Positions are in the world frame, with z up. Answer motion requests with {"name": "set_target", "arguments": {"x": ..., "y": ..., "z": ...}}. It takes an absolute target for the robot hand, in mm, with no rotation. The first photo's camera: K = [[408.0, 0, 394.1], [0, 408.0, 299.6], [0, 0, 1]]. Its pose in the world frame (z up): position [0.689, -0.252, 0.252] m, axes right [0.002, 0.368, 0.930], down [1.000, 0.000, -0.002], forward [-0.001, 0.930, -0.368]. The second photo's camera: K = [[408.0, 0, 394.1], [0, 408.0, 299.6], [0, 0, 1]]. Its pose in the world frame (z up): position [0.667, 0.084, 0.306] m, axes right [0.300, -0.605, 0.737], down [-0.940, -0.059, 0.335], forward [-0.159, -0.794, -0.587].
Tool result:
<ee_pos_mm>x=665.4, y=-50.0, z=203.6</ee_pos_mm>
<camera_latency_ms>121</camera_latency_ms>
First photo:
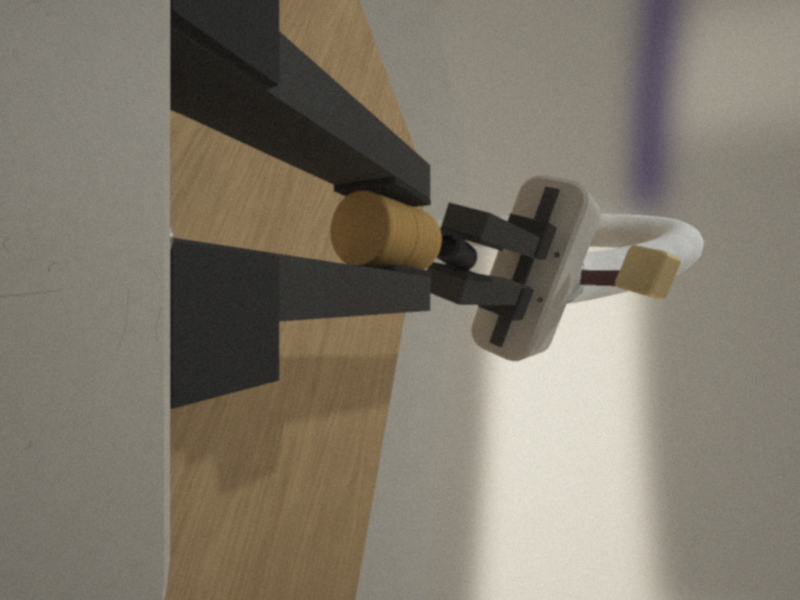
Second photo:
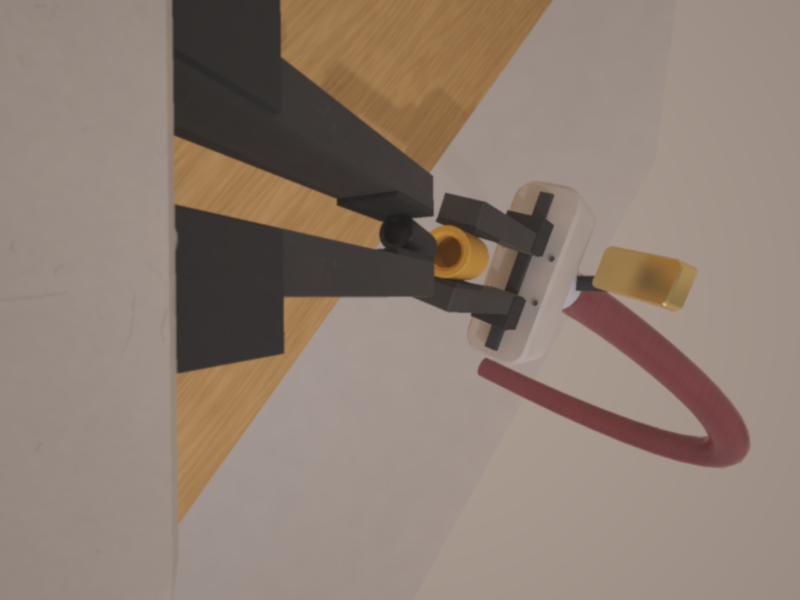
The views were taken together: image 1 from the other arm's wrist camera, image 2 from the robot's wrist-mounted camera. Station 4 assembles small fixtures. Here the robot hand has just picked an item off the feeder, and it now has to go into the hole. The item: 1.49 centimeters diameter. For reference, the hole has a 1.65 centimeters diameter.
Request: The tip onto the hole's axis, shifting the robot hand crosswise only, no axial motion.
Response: {"name": "set_target", "arguments": {"x": 667.0, "y": -49.9, "z": 203.0}}
